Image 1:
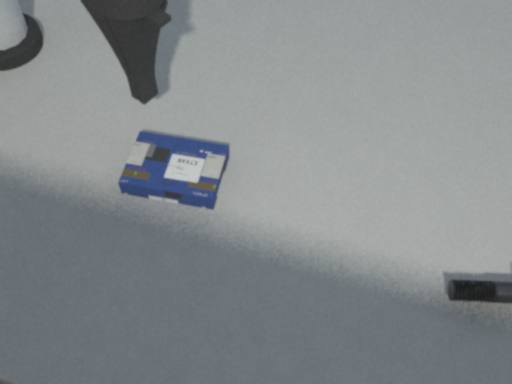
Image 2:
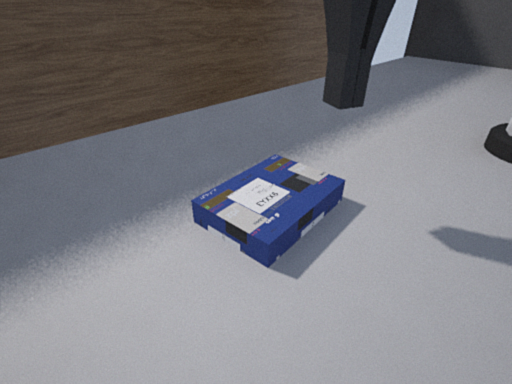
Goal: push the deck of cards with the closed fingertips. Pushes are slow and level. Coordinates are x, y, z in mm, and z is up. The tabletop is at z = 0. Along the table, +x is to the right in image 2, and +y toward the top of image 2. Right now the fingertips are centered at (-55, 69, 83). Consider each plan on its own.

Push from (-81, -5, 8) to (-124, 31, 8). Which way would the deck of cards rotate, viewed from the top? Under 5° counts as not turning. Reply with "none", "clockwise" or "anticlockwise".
clockwise

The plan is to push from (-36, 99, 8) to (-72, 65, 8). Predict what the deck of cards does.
It slides, and turns clockwise by about 20° (seen from above).

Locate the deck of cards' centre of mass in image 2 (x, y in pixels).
(272, 200)

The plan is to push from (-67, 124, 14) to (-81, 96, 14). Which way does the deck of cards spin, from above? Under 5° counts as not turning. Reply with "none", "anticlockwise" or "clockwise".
none

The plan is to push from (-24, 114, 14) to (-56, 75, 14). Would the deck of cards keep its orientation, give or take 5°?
No.

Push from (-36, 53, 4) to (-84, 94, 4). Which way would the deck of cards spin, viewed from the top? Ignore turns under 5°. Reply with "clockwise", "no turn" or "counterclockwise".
counterclockwise

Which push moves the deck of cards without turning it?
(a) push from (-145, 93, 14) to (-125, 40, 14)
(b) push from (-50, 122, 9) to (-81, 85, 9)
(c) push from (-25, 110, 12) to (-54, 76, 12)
(b)

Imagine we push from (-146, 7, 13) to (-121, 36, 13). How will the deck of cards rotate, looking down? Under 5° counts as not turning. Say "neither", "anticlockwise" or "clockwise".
neither

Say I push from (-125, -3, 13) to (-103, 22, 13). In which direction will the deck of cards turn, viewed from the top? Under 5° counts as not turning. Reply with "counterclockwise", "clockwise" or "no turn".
counterclockwise

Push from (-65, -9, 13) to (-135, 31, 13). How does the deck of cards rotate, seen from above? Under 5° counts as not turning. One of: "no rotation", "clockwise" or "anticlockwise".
clockwise
